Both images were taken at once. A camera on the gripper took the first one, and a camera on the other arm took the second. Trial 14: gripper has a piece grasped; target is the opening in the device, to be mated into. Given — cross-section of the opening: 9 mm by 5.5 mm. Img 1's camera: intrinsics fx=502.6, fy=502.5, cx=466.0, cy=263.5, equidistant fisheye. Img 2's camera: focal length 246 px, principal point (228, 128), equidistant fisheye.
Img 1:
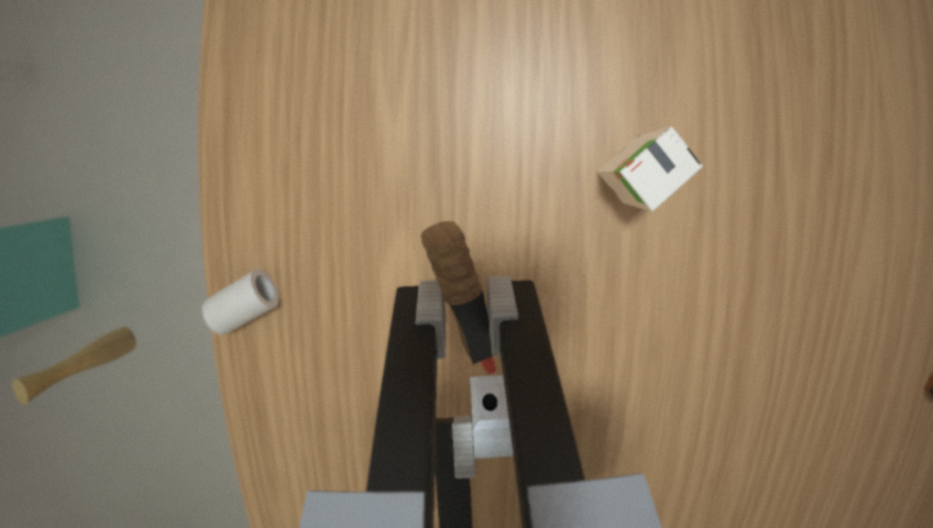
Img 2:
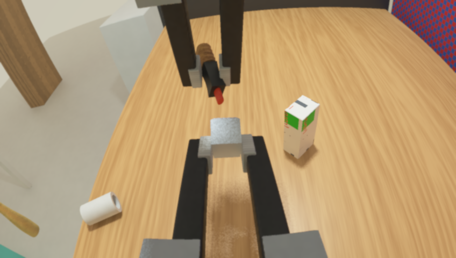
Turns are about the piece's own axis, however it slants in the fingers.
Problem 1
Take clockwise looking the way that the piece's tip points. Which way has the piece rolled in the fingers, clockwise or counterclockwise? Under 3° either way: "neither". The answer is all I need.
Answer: Counterclockwise

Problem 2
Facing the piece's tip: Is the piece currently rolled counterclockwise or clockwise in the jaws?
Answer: Clockwise

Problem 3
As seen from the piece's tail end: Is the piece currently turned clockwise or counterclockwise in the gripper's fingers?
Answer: Counterclockwise
